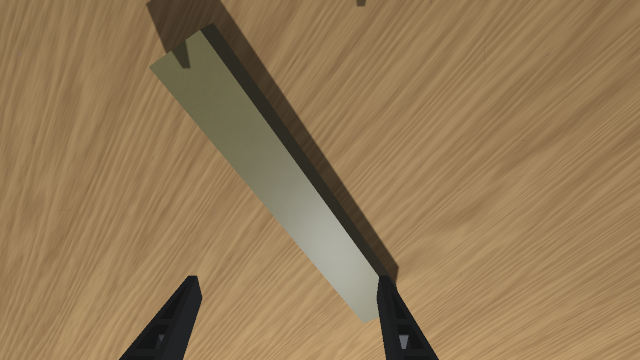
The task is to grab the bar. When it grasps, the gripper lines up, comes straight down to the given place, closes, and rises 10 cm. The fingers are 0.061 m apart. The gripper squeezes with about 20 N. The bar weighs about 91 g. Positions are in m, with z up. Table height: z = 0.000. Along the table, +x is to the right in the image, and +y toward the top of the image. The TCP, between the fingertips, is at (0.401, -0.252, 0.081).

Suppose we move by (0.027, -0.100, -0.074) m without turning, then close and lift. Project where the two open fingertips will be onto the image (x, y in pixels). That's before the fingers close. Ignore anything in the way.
(298, 305) and (389, 305)

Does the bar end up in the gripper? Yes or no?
No
